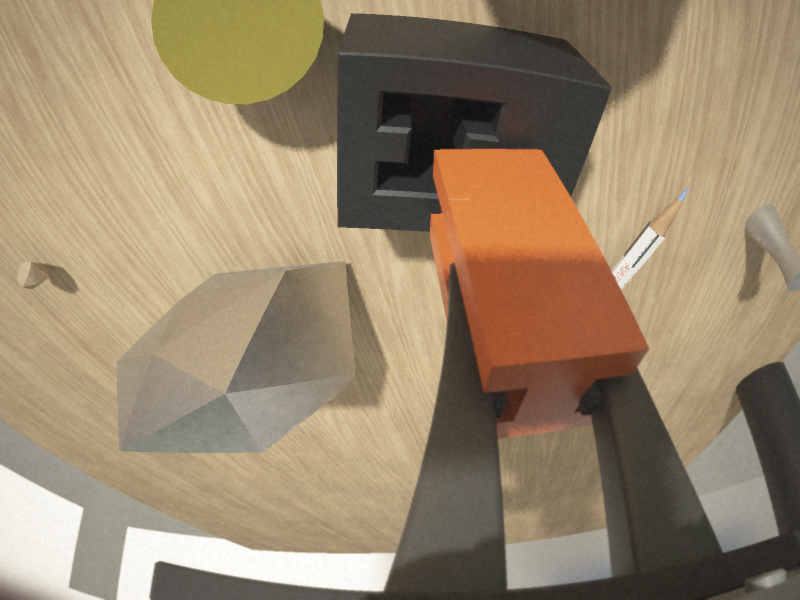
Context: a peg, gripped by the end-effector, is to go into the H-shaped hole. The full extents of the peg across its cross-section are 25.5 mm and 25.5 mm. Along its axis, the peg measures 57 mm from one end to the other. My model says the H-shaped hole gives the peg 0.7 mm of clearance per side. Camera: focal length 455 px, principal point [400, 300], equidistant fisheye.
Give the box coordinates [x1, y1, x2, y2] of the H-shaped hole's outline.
[377, 95, 500, 198]
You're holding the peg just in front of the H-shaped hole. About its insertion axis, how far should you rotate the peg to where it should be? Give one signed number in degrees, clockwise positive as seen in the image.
+5°
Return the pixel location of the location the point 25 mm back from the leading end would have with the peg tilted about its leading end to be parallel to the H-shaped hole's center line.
[500, 267]
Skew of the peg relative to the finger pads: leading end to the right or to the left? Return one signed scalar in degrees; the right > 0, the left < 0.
-6
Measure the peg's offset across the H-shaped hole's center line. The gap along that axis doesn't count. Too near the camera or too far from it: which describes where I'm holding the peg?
Too far from it.
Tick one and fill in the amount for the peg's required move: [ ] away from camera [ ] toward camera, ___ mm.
Toward camera, 12 mm
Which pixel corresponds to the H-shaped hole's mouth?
[436, 150]
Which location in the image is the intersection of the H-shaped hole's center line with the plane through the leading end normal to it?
[437, 159]
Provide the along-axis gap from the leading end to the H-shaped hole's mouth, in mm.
4
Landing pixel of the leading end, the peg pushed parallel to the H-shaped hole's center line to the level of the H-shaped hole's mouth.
[481, 184]
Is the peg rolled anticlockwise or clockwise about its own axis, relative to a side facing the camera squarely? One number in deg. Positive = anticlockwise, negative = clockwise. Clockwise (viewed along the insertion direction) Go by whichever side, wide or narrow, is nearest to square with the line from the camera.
-23
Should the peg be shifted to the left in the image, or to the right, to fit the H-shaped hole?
It should be shifted to the left.
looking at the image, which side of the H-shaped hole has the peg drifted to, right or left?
right
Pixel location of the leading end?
[483, 194]
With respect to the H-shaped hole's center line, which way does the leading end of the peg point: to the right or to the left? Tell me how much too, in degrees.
4° left
